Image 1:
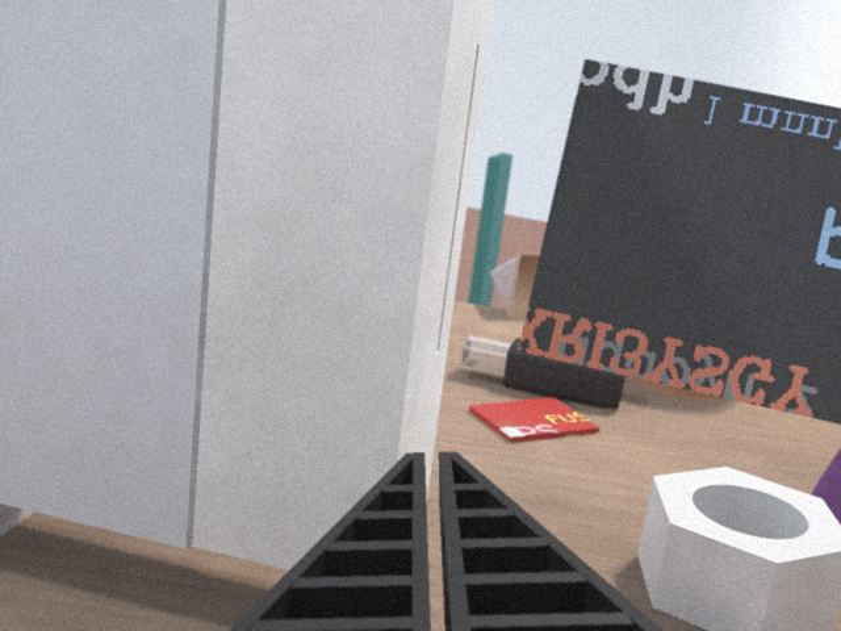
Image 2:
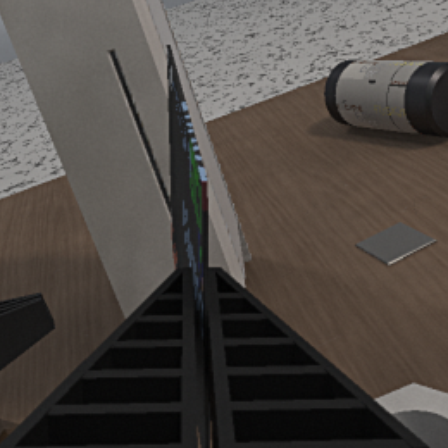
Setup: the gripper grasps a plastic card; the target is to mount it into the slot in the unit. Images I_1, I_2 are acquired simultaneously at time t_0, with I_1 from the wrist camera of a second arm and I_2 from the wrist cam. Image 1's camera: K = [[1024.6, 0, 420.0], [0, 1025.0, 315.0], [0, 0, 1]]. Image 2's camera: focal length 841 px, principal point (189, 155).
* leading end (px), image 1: (551, 204)
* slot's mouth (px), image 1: (457, 206)
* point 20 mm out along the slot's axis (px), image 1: (569, 224)
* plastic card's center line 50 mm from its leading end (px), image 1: (833, 264)
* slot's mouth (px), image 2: (146, 146)
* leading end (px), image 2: (171, 150)
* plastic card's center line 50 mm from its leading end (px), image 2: (187, 239)
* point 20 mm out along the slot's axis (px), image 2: (143, 171)
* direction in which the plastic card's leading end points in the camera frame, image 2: [-0.08, -0.35, 0.93]
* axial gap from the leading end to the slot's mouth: 15.6 mm
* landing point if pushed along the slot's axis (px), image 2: (171, 132)
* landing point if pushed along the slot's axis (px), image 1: (466, 191)
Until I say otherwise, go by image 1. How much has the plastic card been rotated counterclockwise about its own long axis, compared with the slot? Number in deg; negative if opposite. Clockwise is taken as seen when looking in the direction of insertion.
-18
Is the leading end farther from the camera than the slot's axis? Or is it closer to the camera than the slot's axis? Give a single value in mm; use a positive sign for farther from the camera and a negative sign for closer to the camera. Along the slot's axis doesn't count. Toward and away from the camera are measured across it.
7.3
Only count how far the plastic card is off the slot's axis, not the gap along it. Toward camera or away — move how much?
7.3 mm toward the camera.
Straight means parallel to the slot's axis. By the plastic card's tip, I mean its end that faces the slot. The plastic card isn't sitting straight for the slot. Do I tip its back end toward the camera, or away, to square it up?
Toward
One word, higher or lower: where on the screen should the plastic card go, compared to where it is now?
lower
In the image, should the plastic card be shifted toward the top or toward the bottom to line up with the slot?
Toward the bottom
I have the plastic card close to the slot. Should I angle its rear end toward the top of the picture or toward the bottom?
Top
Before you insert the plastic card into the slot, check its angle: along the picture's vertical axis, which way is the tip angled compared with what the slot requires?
Up
